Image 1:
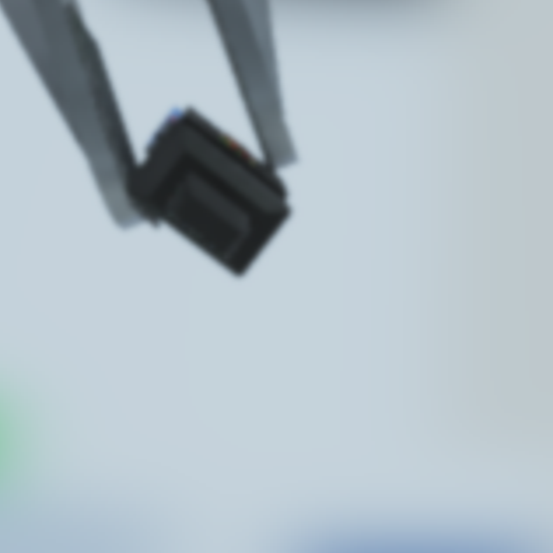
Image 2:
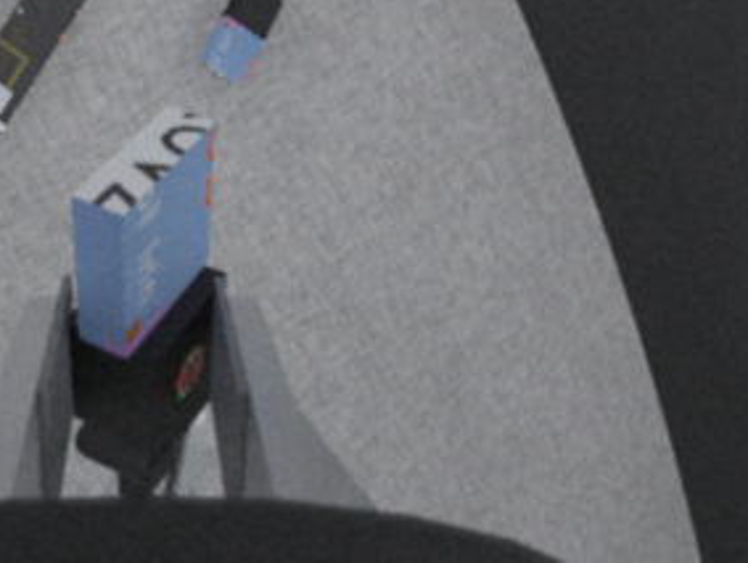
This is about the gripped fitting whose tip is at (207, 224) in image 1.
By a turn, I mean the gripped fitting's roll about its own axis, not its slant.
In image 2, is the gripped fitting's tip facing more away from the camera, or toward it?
away
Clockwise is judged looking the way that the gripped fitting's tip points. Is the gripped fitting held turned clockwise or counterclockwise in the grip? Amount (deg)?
clockwise, 31°
